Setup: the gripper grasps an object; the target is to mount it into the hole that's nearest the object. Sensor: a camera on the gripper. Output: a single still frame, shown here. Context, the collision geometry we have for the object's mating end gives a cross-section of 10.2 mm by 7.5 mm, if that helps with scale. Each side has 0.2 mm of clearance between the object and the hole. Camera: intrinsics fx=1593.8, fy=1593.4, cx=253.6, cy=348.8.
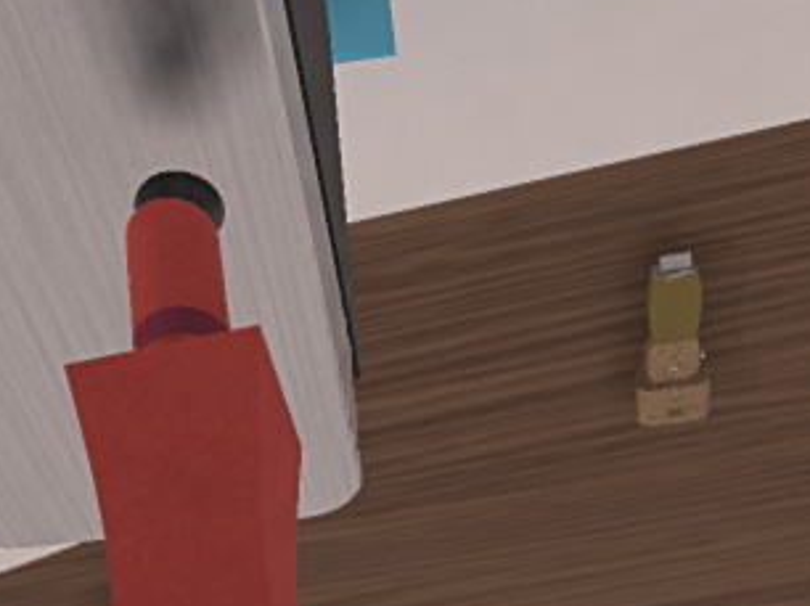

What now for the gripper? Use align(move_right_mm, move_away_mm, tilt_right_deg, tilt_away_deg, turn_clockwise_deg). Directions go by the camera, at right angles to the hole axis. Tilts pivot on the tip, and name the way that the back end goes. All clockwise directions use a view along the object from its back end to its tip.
align(0.7, 7.5, -4, 1, 2)
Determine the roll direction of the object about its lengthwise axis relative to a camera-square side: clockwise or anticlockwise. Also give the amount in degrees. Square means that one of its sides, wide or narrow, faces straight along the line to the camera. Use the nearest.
10 degrees anticlockwise
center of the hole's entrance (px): (179, 209)
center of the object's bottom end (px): (172, 236)
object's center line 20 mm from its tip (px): (192, 444)
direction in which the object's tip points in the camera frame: [-0.11, -0.81, 0.58]
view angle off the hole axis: 51 degrees
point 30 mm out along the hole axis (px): (183, 508)
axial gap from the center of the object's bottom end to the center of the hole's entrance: 9.0 mm
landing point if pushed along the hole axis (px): (171, 152)
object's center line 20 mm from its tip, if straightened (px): (174, 447)
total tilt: 4 degrees
